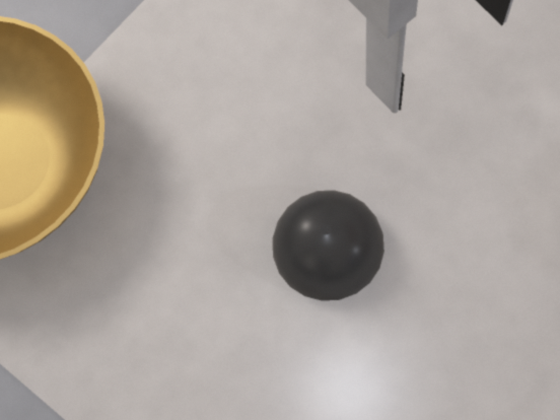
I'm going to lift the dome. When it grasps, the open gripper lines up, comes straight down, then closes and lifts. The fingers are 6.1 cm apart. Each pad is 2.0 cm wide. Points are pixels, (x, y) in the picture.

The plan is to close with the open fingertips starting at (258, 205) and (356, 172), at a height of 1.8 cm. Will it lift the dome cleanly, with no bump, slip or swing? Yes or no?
No
